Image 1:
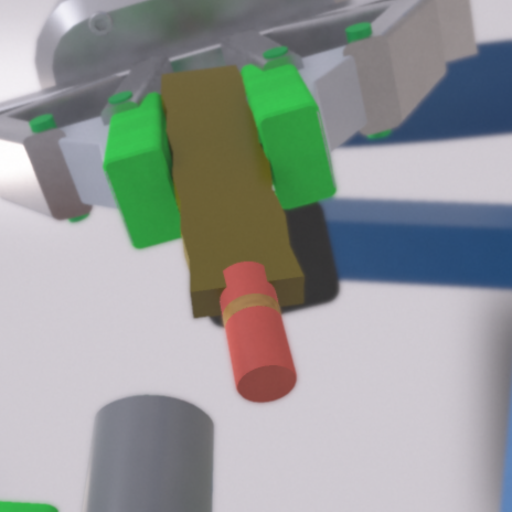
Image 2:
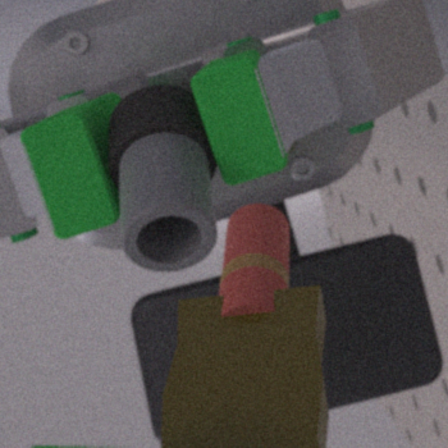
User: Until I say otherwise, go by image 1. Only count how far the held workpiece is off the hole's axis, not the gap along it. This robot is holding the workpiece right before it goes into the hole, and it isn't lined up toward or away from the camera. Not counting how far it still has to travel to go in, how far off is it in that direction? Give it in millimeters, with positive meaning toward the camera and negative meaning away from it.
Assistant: -6.7 mm
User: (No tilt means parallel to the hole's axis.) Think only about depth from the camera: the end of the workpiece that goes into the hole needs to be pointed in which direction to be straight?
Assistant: Away from the camera
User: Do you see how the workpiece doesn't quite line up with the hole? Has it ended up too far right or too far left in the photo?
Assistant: It's ended up too far right.
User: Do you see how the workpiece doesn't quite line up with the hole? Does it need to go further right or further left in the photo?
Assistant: It needs to go further left.
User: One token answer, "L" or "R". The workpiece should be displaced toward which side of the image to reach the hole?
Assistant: L
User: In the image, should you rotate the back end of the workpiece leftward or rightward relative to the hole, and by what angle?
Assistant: Rightward, 9°
